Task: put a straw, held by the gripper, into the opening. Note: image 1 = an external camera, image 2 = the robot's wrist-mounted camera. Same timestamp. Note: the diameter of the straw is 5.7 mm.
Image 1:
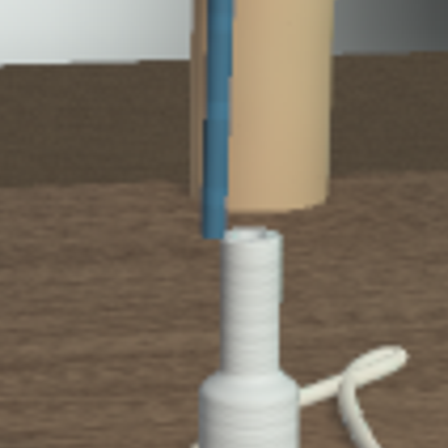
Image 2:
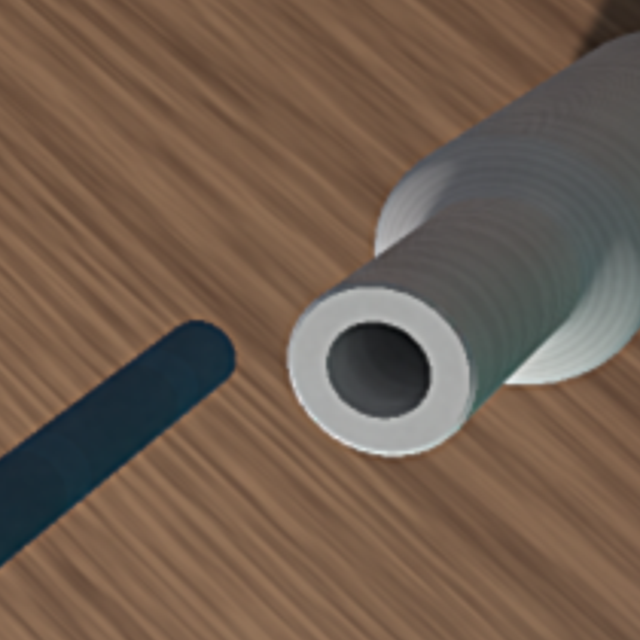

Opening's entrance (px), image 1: (250, 234)
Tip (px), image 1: (212, 236)
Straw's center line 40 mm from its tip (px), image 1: (219, 55)
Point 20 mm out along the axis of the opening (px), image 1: (250, 146)
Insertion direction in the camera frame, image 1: [-0.01, 0.93, 0.36]
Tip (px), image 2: (201, 353)
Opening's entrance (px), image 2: (378, 370)
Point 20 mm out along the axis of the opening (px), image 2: (285, 448)
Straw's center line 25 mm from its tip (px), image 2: (62, 462)
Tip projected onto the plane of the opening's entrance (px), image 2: (211, 346)
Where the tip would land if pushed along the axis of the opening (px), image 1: (212, 245)

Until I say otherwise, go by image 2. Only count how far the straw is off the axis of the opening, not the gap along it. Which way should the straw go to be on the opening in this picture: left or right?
right

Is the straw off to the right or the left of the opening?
It's off to the left.

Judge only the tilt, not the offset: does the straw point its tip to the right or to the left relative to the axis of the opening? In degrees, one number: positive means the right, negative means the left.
0

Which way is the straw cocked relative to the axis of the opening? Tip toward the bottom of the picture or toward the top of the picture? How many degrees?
Up, 3 deg

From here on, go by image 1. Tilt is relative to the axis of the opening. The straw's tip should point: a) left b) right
b

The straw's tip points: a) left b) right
a
